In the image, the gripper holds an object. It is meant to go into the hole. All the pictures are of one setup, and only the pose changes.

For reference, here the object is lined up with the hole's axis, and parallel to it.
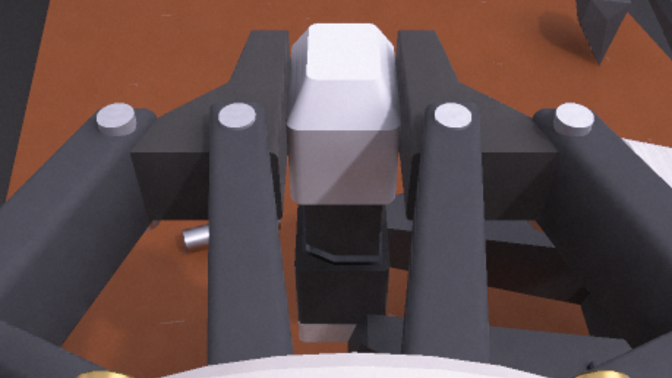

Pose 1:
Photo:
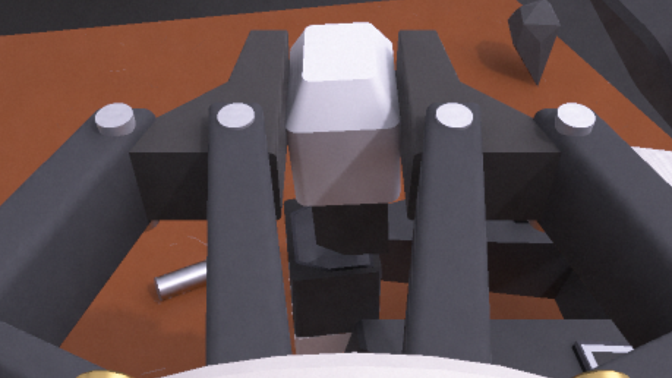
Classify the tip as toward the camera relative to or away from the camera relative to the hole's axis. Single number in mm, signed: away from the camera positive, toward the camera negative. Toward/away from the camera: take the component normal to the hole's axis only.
-2
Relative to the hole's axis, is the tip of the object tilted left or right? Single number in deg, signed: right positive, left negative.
3
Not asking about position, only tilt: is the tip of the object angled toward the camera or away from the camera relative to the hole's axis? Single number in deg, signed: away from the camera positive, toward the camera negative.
5
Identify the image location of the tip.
(351, 218)
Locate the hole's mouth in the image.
(330, 233)
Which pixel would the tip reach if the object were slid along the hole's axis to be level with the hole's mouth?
(351, 242)

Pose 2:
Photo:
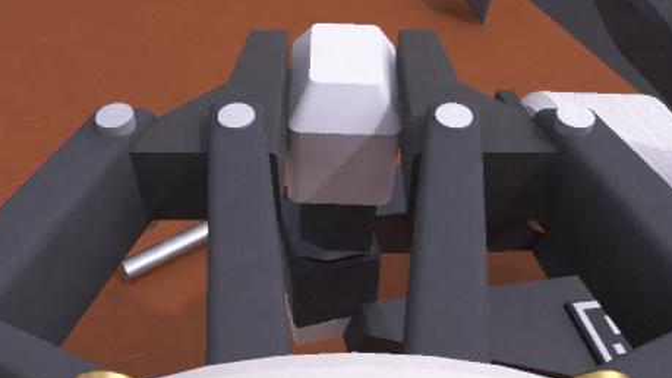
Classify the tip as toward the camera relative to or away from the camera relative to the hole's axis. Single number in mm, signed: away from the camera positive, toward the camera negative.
1
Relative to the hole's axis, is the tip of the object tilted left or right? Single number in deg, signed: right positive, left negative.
-2
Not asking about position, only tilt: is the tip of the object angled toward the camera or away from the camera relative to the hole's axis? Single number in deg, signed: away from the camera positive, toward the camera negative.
1
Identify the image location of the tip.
(334, 213)
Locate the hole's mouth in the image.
(323, 221)
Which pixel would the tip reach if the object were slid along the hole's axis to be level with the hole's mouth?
(334, 219)

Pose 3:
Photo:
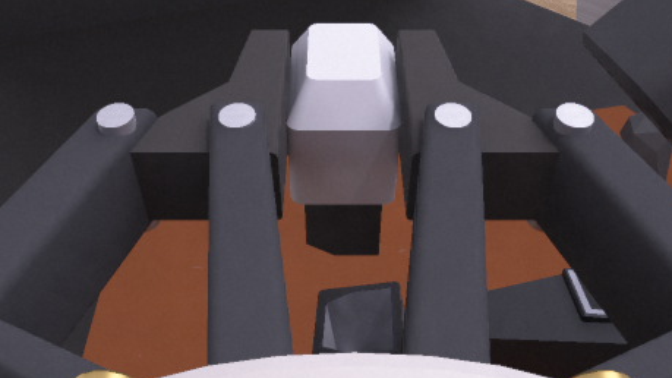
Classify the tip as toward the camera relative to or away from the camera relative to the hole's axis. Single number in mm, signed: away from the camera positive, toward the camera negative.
4
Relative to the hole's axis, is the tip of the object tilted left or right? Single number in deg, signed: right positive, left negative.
-7
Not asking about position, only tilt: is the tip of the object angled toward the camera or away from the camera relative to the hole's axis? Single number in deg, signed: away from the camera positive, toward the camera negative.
19
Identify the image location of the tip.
(341, 218)
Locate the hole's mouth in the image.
(358, 320)
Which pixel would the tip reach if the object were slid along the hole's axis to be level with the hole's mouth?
(359, 307)
